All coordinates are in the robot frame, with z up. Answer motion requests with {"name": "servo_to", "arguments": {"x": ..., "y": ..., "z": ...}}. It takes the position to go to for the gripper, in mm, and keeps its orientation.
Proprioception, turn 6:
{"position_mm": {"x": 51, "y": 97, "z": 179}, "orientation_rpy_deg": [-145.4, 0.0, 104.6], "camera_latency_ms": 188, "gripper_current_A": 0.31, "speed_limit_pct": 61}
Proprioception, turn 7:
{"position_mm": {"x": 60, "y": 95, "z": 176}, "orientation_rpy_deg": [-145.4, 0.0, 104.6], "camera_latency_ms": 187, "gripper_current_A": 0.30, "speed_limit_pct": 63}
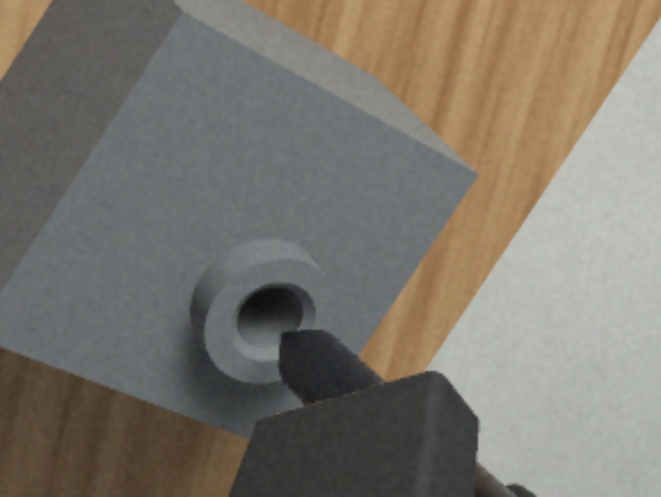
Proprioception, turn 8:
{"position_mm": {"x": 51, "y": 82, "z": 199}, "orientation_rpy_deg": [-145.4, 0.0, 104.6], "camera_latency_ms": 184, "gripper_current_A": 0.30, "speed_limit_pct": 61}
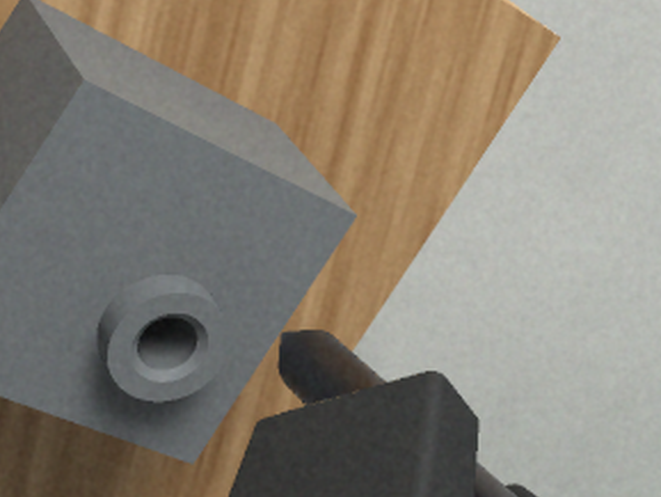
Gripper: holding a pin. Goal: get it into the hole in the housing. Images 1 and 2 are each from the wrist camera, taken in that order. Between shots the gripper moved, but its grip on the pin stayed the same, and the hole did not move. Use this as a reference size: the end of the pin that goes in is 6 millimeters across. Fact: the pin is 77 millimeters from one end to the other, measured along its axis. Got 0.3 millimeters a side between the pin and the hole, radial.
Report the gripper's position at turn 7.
{"x": 60, "y": 95, "z": 176}
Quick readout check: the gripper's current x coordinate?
51 mm
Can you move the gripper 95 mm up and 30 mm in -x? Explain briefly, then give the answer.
Now at {"x": 51, "y": 82, "z": 199}
Move by {"x": -30, "y": 0, "z": 95}
x: 51 - 30 = 21
y: 82 + 0 = 82
z: 199 + 95 = 294
Final answer: {"name": "servo_to", "arguments": {"x": 21, "y": 82, "z": 294}}
